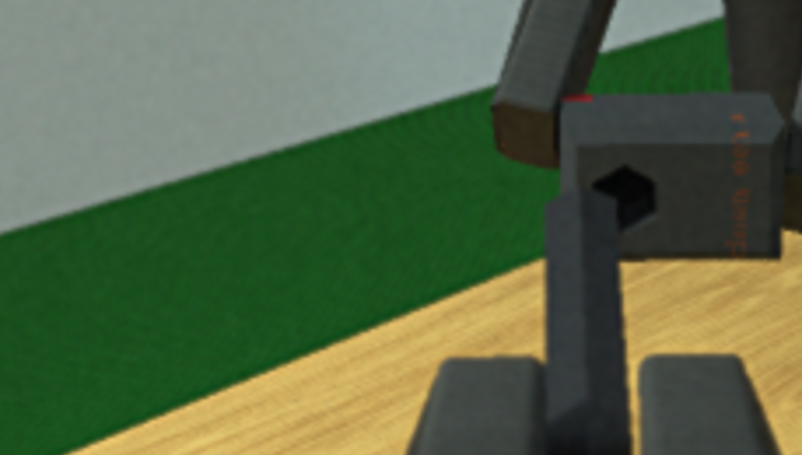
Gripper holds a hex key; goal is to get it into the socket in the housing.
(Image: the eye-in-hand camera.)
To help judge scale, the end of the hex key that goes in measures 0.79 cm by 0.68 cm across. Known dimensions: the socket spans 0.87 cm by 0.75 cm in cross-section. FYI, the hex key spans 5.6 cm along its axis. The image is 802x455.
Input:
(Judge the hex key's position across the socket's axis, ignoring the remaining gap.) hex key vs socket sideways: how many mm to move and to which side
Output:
5 mm, right

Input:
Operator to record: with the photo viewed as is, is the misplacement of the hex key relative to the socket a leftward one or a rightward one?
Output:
Leftward

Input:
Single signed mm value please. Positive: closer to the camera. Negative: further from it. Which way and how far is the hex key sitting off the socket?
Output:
7

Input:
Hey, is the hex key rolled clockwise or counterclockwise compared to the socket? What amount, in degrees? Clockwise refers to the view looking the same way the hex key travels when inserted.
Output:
3 deg counterclockwise

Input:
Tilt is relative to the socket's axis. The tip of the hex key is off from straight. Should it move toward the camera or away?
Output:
away

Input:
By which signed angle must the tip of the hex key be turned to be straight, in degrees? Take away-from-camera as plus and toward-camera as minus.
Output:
+18°
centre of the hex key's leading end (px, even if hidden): [581, 214]
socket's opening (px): [624, 200]
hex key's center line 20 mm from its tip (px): [586, 358]
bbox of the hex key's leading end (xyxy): [550, 188, 612, 240]
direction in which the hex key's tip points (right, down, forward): [-0.03, -0.48, 0.88]
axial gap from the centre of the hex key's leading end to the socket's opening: 23 mm
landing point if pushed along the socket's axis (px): [582, 145]
